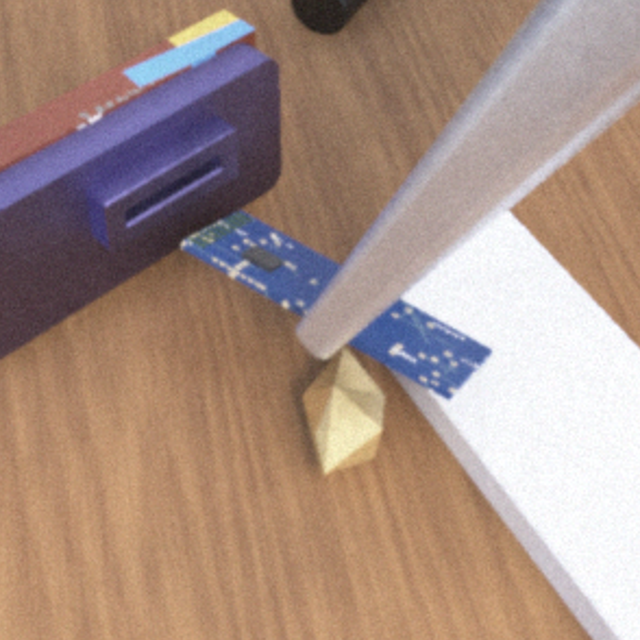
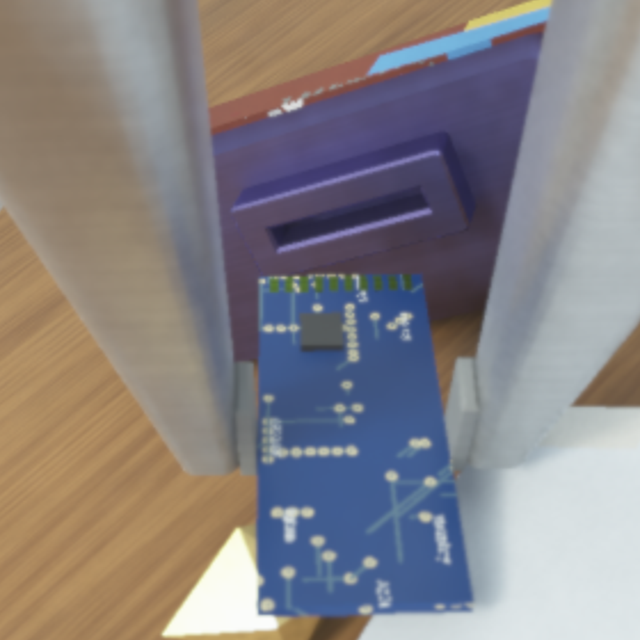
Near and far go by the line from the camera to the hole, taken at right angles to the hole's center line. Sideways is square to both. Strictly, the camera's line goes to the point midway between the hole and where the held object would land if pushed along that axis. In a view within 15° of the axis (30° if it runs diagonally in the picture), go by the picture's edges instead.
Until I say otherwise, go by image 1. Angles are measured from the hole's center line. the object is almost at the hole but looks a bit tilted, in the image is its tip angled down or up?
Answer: its tip is angled down.
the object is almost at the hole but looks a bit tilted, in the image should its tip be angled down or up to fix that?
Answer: its tip should be angled up.
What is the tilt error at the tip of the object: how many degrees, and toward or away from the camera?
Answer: 14.2° toward the camera
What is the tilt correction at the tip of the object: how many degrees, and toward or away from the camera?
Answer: 14.2° away from the camera
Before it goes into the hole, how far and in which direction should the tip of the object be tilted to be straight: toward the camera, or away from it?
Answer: 14.2° away from the camera
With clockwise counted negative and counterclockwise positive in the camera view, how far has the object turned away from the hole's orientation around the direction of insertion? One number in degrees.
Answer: -24.0°
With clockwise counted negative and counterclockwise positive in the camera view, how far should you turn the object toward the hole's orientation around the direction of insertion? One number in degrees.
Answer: +24.0°
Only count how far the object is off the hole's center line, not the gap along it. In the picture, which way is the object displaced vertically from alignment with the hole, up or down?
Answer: Down
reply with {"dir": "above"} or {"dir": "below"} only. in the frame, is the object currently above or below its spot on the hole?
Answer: {"dir": "below"}
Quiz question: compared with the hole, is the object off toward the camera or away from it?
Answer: Away from it
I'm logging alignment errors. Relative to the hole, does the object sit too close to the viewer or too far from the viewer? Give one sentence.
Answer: It sits too far from the viewer.
